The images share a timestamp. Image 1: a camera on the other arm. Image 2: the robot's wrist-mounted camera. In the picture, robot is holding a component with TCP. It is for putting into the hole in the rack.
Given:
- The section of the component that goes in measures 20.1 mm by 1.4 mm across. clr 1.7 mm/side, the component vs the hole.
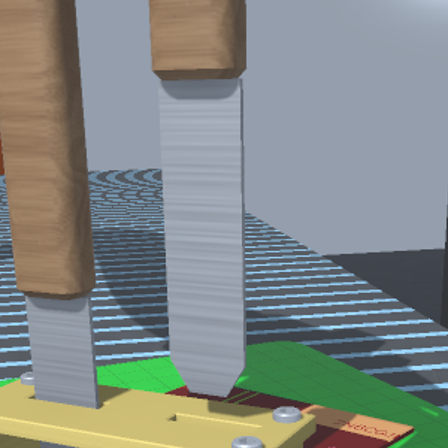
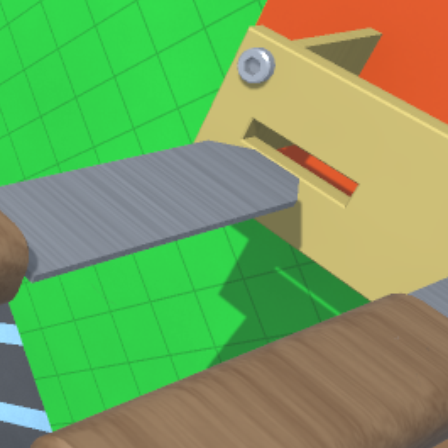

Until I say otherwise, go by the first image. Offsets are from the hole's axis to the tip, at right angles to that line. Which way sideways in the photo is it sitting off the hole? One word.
left

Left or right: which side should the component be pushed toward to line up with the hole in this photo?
right
